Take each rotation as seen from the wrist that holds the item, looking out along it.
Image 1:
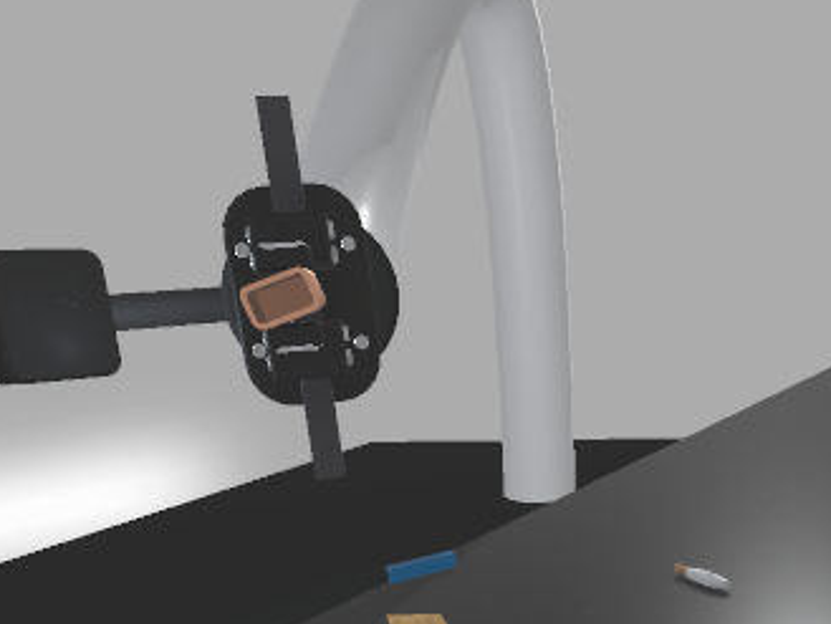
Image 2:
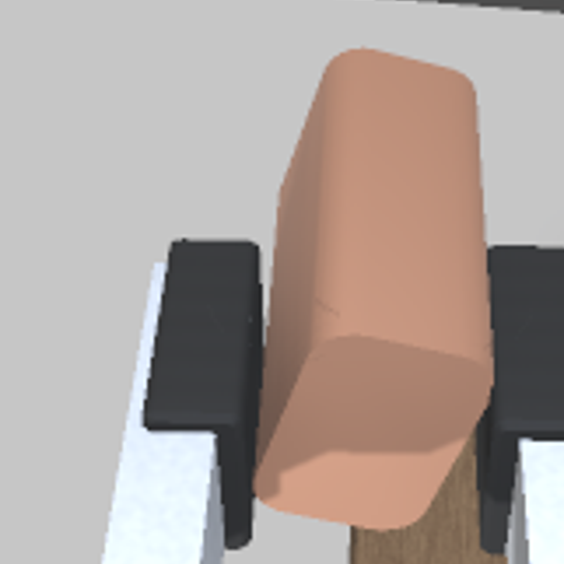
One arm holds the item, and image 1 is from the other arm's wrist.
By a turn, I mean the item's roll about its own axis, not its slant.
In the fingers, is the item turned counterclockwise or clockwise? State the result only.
Clockwise

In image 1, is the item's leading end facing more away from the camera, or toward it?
Toward
